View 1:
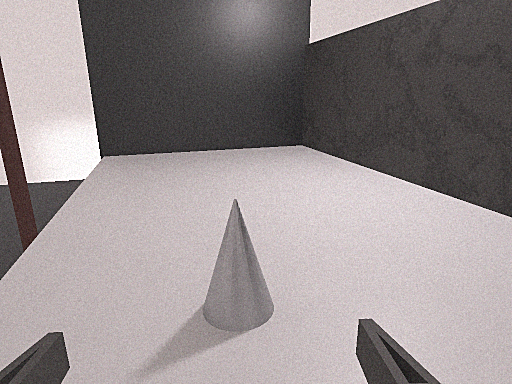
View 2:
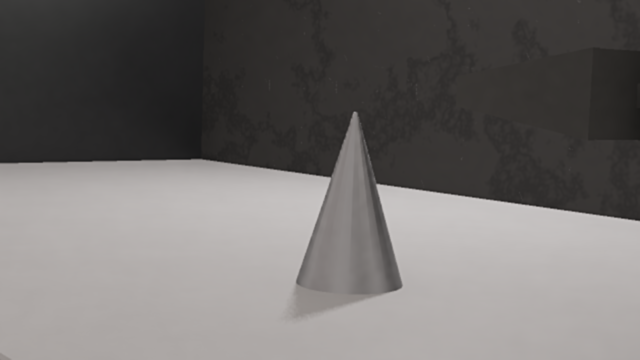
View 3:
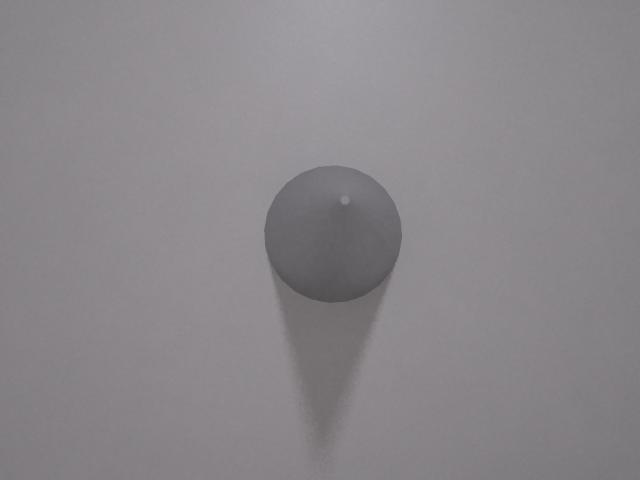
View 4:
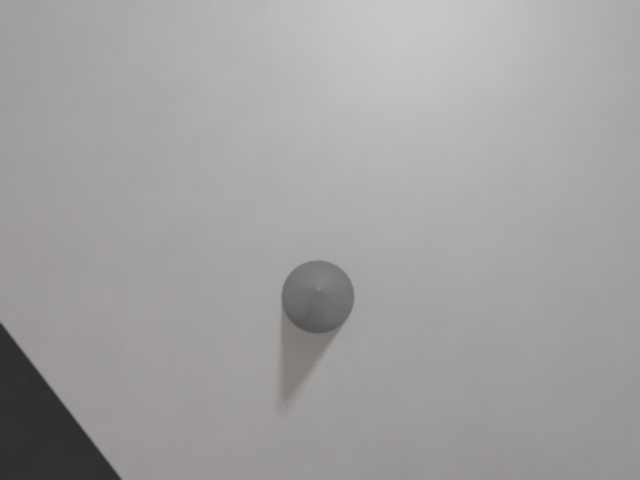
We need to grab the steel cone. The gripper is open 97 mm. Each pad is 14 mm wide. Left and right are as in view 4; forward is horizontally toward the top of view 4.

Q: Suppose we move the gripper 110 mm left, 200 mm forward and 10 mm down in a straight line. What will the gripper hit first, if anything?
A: Nothing
